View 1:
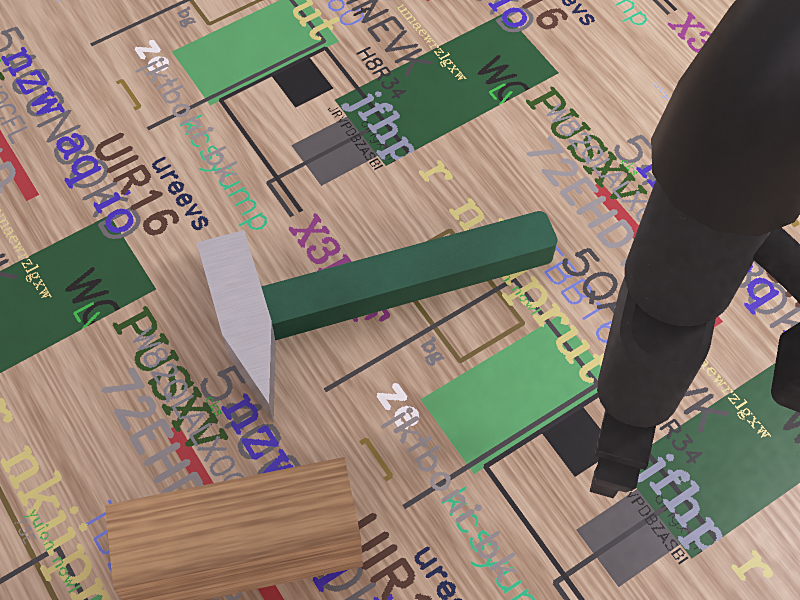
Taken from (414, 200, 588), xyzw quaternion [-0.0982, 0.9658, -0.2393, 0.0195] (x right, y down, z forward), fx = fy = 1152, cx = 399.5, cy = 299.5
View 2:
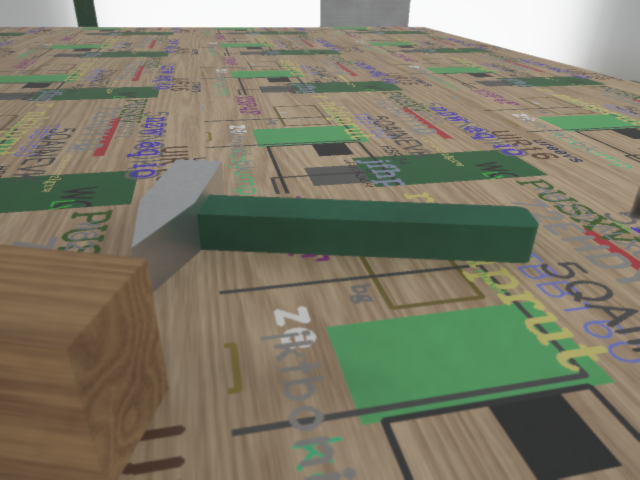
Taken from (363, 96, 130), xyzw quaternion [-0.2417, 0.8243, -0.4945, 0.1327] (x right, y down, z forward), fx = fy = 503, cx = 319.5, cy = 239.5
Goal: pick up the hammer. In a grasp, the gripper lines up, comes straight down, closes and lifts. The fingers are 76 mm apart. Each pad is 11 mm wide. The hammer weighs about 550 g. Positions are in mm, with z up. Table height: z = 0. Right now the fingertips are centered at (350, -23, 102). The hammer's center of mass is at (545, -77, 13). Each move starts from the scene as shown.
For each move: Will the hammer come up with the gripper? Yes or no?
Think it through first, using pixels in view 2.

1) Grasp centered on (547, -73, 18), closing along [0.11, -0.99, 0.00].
Open fingertips: (137, 237) and (231, 183)
Their height above the table: 18 mm
Way in: a finger hits the hammer at (136, 220).
Answer: No

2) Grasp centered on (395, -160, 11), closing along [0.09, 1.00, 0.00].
Open fingertips: (496, 260) and (543, 208)
Their height above the table: 11 mm
Way in: clear.
The fingers overlap it by 10 mm from their tips.
They meet a corner or a slope.
That's too steep for friction to hold.
Answer: No

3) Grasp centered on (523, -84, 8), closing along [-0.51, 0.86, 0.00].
Open fingertips: (227, 265) and (250, 199)
Their height above the table: 8 mm
Way in: clear.
The fingers overlap it by 13 mm from their tips.
Width at the pads: 24 mm
Once gripped, the pads press on it head-on.
Weight: about 550 g
Center of mass: (197, 213), 24 mm horizontally from the middle of where it's gripped
The pads can hold that.
Answer: Yes
